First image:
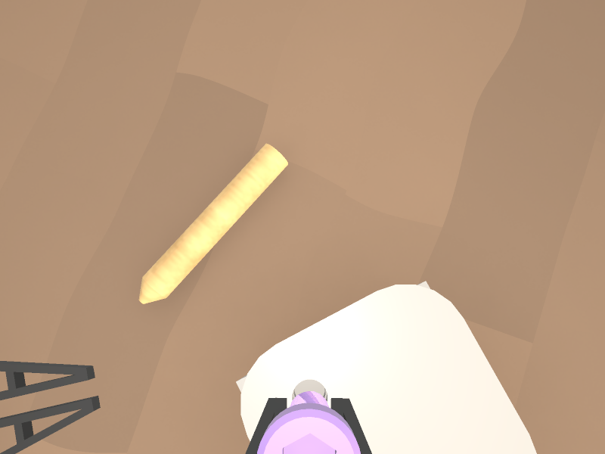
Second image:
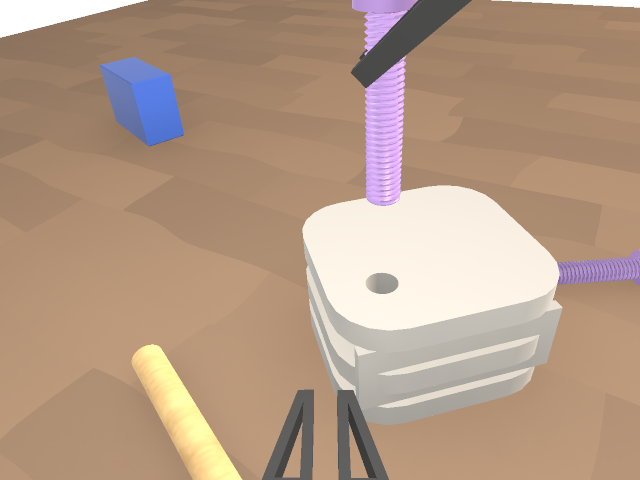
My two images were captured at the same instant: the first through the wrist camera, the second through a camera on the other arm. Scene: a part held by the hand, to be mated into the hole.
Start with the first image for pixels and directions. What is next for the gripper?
It's lined up and straight, so slide it straight in.
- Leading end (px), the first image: [309, 411]
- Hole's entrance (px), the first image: [309, 397]
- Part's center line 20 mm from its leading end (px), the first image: [309, 427]
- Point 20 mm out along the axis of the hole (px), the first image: [309, 407]
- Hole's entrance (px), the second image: [382, 283]
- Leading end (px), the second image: [383, 197]
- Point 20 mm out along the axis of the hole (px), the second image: [382, 217]
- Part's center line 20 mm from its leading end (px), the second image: [384, 113]
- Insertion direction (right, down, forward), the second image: [0.06, 0.82, 0.57]
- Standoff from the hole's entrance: 26 mm
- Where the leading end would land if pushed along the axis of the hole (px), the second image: [381, 283]
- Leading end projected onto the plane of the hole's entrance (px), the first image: [309, 397]
